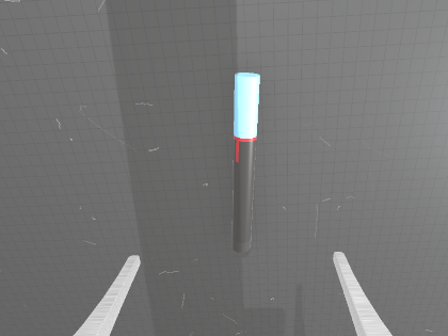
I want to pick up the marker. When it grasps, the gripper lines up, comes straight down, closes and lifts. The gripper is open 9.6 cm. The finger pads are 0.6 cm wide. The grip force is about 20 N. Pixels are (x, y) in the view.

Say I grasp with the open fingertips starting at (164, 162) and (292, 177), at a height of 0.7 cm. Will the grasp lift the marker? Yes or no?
Yes
